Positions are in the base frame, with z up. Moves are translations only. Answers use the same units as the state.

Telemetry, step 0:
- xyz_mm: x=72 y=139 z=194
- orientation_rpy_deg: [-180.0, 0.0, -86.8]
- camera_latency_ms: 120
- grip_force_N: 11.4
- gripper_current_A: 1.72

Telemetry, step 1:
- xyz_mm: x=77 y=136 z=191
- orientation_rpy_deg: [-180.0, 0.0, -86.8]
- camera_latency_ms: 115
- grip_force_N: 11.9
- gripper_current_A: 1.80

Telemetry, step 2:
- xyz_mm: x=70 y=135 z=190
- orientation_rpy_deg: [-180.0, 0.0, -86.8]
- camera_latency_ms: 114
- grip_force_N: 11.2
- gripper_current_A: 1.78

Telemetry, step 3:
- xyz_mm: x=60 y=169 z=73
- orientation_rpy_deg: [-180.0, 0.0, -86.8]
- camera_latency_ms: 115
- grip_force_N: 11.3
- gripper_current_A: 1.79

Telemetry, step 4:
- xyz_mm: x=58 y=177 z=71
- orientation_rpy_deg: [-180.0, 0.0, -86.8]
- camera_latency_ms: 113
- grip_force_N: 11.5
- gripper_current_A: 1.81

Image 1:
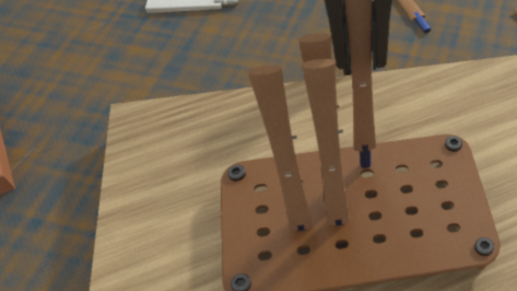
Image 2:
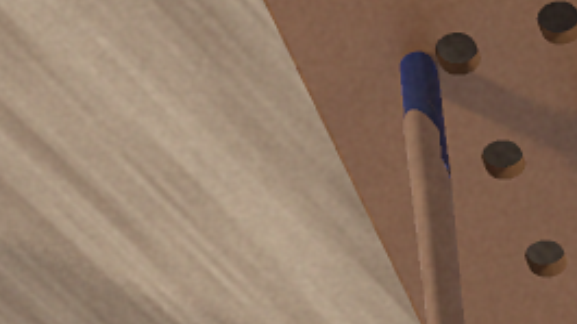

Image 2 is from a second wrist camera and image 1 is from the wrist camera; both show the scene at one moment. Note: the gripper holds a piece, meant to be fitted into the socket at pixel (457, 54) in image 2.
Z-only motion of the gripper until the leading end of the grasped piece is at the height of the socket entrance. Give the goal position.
x=58 y=177 z=71

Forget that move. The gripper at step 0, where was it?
x=72 y=139 z=194
